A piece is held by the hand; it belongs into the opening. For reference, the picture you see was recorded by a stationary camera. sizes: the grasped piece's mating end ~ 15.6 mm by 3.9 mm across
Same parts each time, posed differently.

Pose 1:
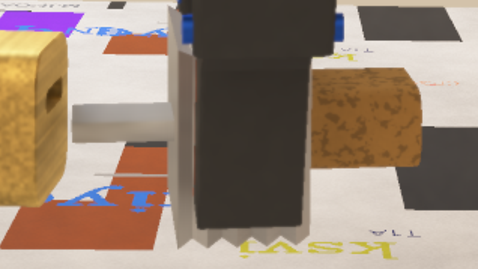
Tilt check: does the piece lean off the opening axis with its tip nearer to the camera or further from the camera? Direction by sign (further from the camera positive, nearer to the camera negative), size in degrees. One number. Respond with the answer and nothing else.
-9

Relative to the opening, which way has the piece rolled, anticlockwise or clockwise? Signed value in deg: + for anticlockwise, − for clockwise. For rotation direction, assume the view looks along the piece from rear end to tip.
2

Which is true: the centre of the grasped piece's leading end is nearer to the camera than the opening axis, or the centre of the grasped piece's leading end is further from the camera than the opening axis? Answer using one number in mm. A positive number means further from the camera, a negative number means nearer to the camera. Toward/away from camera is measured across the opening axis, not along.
5.5

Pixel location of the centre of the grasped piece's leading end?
(71, 123)

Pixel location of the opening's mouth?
(54, 94)

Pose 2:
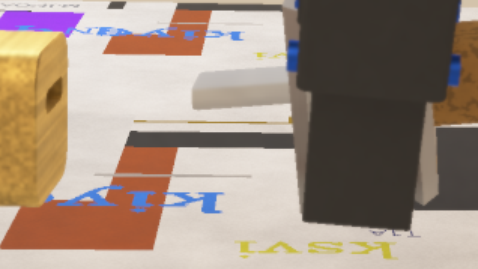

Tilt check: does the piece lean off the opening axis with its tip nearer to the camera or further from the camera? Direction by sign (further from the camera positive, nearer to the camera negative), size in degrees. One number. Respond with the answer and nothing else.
2

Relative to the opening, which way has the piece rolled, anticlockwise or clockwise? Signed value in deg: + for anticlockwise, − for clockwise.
2

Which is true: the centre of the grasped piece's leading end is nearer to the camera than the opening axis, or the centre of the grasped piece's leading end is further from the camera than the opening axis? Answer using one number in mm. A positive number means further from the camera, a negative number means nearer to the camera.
-3.9

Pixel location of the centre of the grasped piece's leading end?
(196, 90)

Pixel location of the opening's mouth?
(54, 94)

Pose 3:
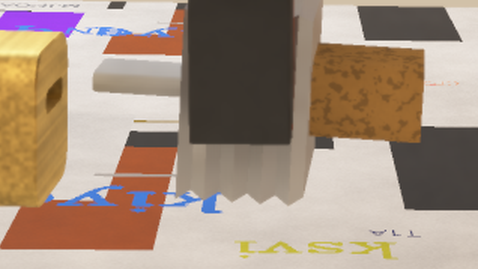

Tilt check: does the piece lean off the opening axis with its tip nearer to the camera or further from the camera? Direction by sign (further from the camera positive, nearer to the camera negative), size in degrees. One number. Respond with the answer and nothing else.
0

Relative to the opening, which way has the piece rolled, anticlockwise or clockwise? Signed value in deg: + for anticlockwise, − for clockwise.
1

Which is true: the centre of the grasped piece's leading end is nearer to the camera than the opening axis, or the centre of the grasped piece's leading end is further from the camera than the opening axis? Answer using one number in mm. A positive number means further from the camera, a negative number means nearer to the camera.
24.5

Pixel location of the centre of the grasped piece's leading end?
(99, 74)

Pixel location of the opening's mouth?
(54, 94)
